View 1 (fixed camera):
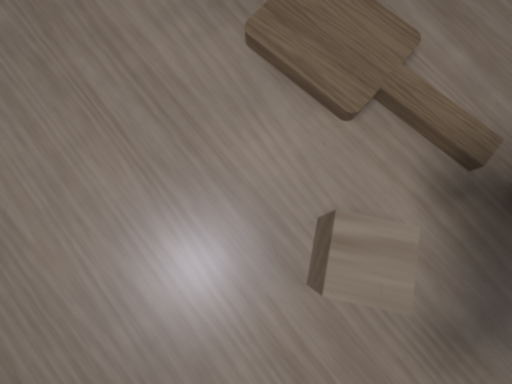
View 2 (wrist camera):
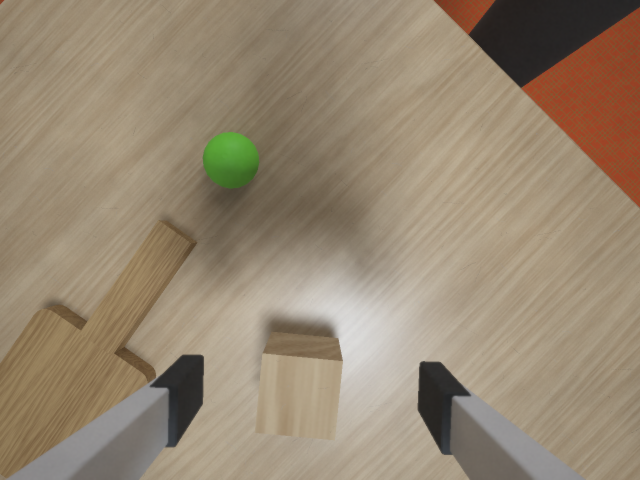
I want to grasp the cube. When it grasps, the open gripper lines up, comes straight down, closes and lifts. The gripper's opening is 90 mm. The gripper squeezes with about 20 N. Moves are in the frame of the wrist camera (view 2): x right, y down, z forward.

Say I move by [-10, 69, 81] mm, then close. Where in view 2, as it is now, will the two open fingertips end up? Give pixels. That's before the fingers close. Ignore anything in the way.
[227, 443] and [370, 447]

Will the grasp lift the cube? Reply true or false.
false
